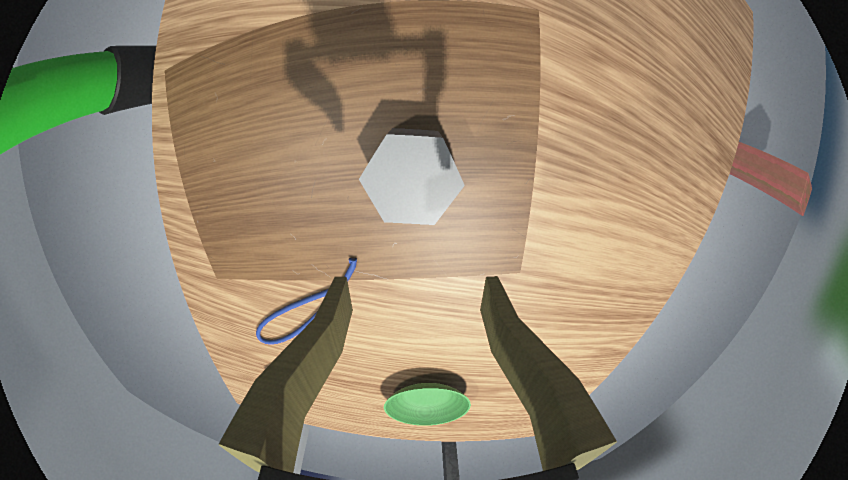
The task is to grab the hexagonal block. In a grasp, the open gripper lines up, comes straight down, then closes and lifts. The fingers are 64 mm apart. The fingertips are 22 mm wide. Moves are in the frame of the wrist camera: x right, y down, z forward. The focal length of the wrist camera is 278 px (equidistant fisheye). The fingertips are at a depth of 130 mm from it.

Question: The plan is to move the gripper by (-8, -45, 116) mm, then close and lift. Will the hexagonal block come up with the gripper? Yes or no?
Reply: No

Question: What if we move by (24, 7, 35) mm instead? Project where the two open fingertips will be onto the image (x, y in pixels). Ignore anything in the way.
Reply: (404, 295) and (508, 293)

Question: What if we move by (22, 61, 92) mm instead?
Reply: (407, 344) and (482, 342)

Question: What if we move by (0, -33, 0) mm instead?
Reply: (349, 225) and (483, 226)

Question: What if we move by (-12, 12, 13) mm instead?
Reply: (335, 311) and (454, 312)
